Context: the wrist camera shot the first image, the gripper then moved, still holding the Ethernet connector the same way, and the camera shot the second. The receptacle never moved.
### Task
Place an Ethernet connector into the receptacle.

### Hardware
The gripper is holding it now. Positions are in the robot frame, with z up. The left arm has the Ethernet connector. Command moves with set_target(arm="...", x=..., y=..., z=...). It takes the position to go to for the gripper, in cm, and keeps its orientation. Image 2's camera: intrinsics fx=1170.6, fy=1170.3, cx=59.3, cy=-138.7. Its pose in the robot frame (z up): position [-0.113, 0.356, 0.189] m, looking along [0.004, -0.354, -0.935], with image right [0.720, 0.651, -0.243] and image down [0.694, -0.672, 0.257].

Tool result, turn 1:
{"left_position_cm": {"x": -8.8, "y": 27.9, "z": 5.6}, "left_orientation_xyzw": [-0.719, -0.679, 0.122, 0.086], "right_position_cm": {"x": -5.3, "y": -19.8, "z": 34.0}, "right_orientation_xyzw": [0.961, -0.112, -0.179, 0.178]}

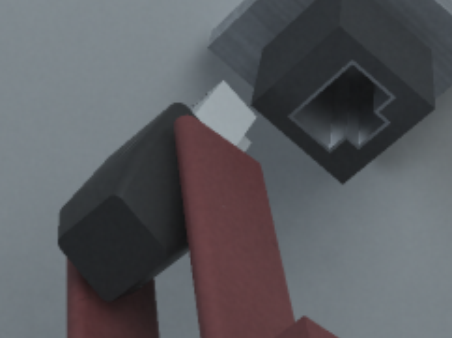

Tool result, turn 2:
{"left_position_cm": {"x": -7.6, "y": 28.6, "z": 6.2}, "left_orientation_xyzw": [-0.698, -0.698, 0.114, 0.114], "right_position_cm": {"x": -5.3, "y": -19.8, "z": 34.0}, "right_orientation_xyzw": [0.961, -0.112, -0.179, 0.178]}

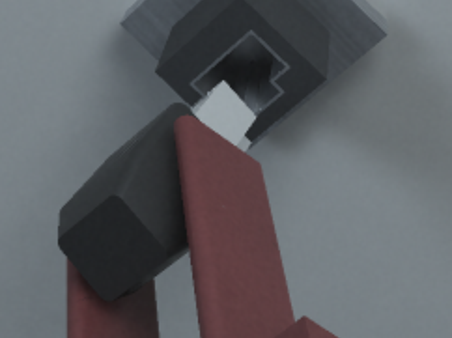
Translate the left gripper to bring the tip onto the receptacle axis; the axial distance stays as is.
set_target(arm="left", x=-7.6, y=29.0, z=6.2)
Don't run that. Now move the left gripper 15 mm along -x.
set_target(arm="left", x=-9.1, y=28.6, z=6.2)
